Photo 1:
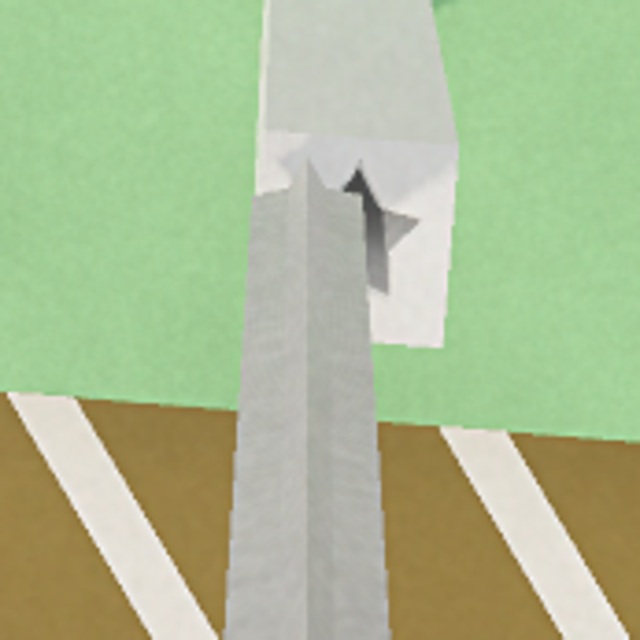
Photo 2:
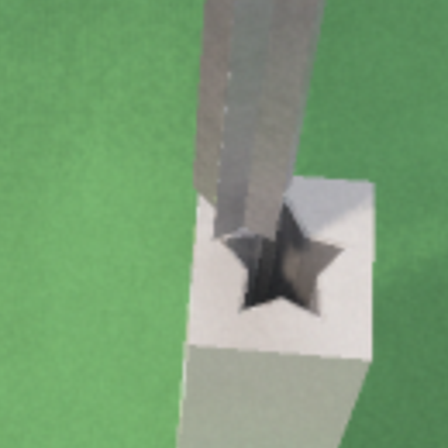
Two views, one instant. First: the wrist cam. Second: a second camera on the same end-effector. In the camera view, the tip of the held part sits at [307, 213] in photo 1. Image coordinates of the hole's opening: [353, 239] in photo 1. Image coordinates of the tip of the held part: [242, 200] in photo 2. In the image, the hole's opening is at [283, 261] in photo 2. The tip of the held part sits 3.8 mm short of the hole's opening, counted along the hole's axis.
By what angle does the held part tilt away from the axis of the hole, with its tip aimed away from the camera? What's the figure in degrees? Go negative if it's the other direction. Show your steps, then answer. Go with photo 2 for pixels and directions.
If it were straight, the held part would be seen about 22° from end-on
It's seen about 22° from end-on
Its rear end leans 22 - 22 = 0°
Answer: 0
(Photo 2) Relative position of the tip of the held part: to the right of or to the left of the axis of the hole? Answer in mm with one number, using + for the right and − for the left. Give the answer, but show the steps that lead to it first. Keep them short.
Tip at [242, 200], hole at [283, 261]
Gap along the axis ≈ 3.8 mm
Pushed straight in, it lands at [239, 218]
Its miss has a component of 50.9 px to the left
Scale that way ≈ 12.62 px/mm
Offset = 50.9 / 12.62 = 4.0 mm
Answer: -4.0
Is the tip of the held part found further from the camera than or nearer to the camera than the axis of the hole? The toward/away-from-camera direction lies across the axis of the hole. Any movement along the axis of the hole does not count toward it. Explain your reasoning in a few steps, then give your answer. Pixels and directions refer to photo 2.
Photo 2: tip at [242, 200], hole at [283, 261]
Photo 1: tip at [307, 213], hole at [353, 239]
Let g be the gap along the axis, d the offset away from photo 2's camera, and s the offset to the right in photo 2
s ≈ -4.0 mm
In photo 2 it looks 3.8 mm out along the axis: 0.36 g + 0.93 d + 0.04 s = 3.8
In photo 1 it looks -1.8 mm out along the axis: 0.42 g - 0.88 d + 0.24 s = -1.8
Solving: g = 3.8 mm, d = 2.8 mm
Answer: further
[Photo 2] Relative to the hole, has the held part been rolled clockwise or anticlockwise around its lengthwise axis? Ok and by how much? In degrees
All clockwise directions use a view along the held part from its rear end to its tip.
anticlockwise, 5 degrees
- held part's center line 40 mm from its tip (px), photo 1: [307, 566]
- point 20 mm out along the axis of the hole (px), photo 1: [362, 386]
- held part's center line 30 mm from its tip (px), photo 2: [265, 21]
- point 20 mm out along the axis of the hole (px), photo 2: [305, 159]
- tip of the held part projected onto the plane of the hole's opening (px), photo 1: [306, 190]
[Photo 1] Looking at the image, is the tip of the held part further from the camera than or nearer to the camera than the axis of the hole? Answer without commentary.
nearer
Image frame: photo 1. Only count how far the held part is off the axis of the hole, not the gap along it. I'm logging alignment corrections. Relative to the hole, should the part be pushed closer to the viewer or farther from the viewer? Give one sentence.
It should be pushed farther from the viewer.
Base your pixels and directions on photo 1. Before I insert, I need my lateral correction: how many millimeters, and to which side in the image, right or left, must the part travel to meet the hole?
3.3 mm, right
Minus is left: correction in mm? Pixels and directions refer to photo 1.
3.3 mm
